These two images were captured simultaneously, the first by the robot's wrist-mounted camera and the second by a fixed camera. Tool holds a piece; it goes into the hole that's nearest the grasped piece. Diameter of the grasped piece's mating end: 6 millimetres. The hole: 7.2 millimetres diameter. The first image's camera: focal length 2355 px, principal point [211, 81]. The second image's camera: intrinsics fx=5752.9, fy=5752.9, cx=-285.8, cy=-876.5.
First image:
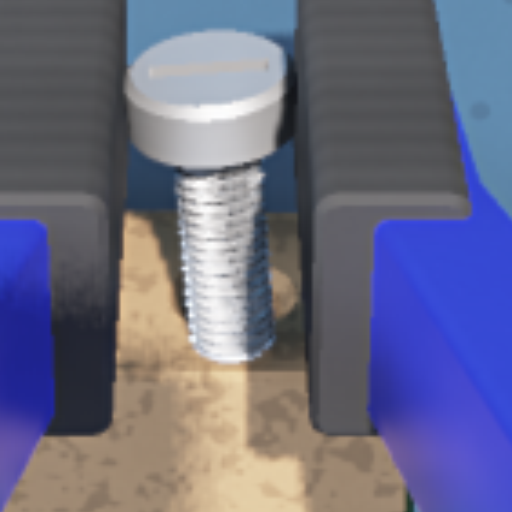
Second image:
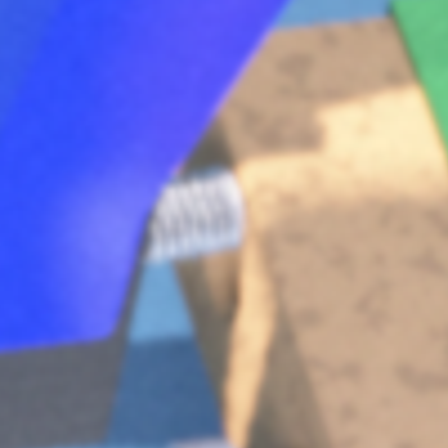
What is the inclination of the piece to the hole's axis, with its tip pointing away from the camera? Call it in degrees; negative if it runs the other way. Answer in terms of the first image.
0.4
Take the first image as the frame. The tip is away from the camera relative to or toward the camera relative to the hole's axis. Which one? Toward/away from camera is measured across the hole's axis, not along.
Toward
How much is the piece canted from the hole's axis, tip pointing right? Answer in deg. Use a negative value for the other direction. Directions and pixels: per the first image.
4.5
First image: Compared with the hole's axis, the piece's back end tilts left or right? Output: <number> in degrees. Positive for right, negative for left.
-4.5
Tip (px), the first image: [233, 339]
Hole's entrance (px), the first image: [232, 294]
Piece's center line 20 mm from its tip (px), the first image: [211, 91]
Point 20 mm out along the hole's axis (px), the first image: [233, 51]
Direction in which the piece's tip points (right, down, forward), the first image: [0.08, 0.87, 0.49]
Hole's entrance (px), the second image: [222, 259]
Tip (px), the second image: [229, 207]
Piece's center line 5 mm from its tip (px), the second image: [164, 219]
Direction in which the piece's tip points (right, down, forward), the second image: [0.95, -0.13, 0.28]
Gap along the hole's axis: 0.4 mm
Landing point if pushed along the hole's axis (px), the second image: [234, 206]
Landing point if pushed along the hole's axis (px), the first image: [233, 343]
